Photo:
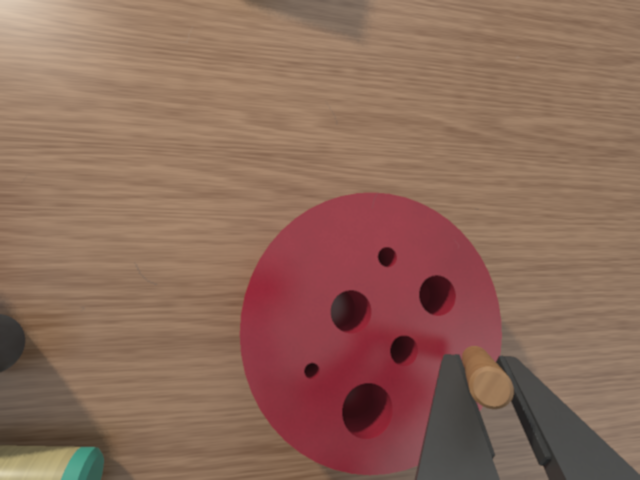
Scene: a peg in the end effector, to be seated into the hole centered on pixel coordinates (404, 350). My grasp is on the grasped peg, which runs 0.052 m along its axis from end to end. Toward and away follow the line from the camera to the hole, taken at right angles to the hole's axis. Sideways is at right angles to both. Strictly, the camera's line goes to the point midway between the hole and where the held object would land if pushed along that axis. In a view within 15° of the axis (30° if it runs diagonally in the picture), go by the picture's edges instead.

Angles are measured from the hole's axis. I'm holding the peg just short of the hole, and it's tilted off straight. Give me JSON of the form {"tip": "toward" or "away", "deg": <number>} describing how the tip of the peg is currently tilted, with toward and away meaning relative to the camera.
{"tip": "away", "deg": 30.6}

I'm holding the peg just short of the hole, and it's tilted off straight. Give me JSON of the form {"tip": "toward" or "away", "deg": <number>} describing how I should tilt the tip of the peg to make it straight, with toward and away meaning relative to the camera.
{"tip": "toward", "deg": 30.6}

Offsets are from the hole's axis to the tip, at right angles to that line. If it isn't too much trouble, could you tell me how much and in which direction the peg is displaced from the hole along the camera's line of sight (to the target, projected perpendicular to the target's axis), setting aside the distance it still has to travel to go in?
22.4 mm away from the camera

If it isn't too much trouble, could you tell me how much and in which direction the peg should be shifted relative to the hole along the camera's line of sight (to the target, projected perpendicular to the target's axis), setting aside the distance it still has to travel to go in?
22.4 mm toward the camera
